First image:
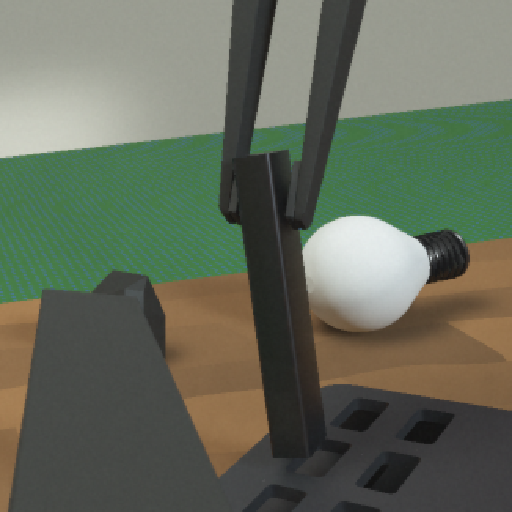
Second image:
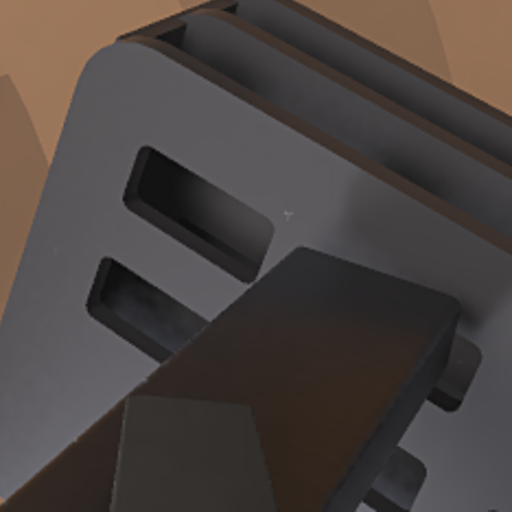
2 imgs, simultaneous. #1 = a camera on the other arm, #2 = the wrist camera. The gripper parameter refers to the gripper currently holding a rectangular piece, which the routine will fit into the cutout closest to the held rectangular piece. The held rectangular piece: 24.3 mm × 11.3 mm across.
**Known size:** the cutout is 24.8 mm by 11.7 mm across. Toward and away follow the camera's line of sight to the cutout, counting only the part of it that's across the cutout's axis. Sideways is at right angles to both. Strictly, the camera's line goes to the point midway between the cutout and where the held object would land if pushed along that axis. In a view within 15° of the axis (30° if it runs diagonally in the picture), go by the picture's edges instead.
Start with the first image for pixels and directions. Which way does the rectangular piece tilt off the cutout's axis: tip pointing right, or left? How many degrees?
5° right

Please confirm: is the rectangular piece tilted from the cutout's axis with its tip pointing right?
Yes

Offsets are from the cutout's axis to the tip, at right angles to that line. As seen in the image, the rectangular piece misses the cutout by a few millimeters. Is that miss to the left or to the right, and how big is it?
To the left, 5.4 mm

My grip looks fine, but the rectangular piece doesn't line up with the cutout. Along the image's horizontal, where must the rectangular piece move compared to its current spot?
To the right of it.

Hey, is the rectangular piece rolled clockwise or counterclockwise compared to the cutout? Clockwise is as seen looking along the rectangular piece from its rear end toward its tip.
Counterclockwise

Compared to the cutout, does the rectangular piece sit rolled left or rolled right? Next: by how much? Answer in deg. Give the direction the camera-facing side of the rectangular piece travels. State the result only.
11° right

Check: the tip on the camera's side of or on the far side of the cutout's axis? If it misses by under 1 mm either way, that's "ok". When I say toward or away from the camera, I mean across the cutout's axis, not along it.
Camera's side

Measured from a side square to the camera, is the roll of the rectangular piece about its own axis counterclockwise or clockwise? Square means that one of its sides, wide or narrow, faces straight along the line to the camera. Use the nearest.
Clockwise

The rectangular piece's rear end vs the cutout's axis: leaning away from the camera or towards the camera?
Away

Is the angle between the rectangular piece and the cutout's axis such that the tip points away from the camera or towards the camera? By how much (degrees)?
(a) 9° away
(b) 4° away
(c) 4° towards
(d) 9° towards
d

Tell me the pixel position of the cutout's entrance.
(319, 456)

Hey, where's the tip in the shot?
(300, 445)

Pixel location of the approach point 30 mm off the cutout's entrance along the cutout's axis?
(315, 361)

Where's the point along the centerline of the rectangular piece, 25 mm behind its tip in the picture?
(289, 363)

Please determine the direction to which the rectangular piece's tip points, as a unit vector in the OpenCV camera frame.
[0.14, 0.99, 0.03]

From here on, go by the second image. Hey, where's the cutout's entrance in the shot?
(392, 336)

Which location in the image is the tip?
(367, 308)

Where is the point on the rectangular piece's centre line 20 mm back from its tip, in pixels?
(326, 356)

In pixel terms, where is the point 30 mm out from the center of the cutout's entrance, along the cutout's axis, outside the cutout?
(295, 427)

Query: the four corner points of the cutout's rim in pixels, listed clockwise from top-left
(331, 256), (486, 351), (454, 417), (304, 321)

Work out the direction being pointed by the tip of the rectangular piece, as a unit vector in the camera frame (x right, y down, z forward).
[0.39, -0.11, 0.91]

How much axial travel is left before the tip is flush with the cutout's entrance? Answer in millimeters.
4.2 mm

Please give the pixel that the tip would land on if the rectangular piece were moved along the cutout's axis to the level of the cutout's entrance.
(380, 297)

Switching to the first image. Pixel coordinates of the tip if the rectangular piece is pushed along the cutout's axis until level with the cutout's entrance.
(300, 458)

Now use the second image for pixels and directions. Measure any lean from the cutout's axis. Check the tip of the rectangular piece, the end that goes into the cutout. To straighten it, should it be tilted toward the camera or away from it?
Toward the camera

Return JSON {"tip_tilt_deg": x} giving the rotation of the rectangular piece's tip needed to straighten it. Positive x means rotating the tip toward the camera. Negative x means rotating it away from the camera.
{"tip_tilt_deg": 10}

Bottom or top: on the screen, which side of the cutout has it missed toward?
top

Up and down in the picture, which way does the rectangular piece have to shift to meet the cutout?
Down
